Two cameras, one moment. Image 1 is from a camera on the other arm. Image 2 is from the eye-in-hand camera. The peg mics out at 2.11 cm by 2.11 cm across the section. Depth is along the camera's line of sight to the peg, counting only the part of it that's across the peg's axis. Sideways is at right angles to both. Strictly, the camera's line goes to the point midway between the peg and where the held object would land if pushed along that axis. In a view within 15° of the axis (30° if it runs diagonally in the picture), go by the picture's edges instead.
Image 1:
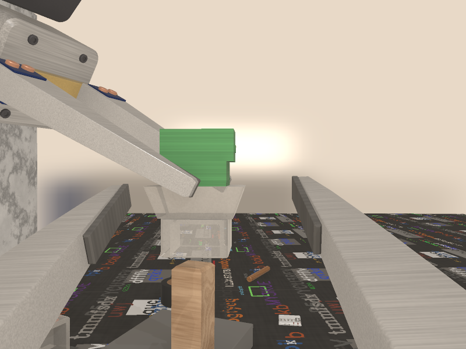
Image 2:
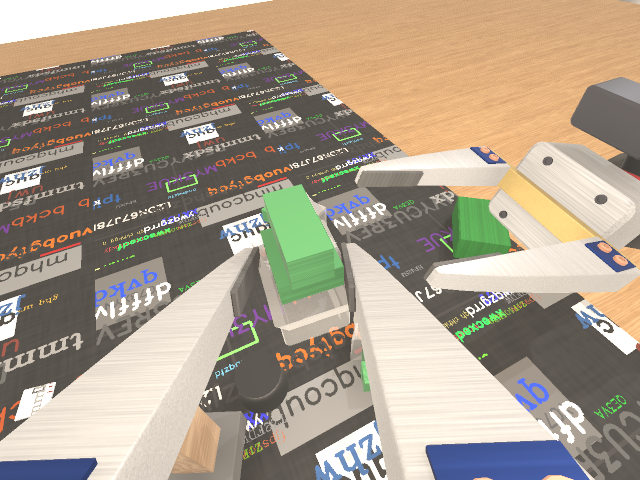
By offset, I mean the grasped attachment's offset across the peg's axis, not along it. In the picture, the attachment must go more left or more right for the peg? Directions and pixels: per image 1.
More left

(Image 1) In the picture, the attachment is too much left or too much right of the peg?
Too much right

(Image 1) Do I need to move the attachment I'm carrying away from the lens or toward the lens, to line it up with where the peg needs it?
I need to move it away from the lens.

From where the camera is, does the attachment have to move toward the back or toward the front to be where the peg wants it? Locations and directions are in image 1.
back

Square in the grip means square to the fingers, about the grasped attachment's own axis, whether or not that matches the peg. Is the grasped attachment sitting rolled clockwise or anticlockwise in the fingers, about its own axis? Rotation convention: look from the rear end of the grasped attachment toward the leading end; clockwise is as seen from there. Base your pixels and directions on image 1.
Anticlockwise

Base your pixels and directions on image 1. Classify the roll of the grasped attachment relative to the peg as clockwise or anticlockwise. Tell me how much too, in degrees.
18° anticlockwise

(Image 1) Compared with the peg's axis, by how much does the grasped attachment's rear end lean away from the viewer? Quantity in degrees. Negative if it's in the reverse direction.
1
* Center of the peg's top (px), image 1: [193, 264]
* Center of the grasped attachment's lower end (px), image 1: [198, 251]
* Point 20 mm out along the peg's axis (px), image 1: [194, 234]
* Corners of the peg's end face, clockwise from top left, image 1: [175, 266], [188, 260], [211, 262], [199, 268]
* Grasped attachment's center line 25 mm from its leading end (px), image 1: [198, 196]
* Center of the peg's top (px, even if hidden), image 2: [155, 420]
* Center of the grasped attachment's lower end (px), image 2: [309, 307]
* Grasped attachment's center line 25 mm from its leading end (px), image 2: [303, 274]
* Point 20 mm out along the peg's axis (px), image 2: [134, 405]
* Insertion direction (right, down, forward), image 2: [0.04, 0.68, 0.73]
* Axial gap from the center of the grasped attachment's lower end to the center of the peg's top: 25.9 mm
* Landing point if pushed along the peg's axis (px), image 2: [312, 334]
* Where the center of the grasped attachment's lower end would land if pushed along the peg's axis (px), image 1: [198, 307]
